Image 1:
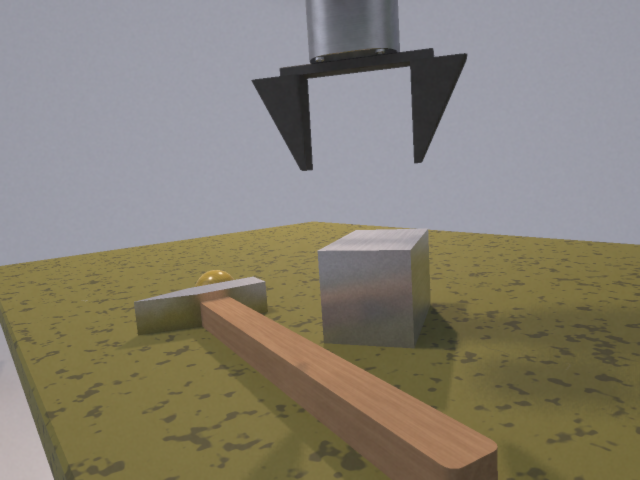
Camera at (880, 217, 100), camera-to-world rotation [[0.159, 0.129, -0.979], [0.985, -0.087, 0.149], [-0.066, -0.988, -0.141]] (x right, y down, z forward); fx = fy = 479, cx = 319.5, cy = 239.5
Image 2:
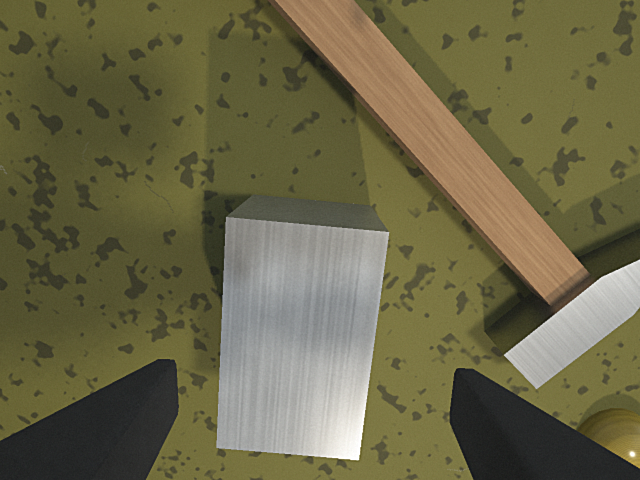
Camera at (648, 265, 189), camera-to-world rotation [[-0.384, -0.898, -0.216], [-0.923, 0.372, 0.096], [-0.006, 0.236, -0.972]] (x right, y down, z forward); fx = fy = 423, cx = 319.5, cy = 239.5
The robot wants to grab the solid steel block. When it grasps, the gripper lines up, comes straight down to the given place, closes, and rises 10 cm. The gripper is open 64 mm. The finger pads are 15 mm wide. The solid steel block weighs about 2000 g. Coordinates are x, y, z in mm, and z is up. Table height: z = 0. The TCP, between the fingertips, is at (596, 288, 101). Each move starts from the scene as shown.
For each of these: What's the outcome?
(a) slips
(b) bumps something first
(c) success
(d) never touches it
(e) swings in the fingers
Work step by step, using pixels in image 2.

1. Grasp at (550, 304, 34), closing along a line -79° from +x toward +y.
Open fingertips: (262, 435) and (391, 361)
Their height above the table: 34 mm
Way in: clear.
The fingers overlap it by 21 mm from their tips.
They meet a corner or a slope.
That's too steep for friction to hold.
Answer: a

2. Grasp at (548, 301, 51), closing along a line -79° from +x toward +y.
Open fingertips: (264, 468) and (407, 387)
Their height above the table: 51 mm
Way in: clear.
The fingers overlap it by 4 mm from their tips.
They meet a corner or a slope.
That's too steep for friction to hold.
Answer: a
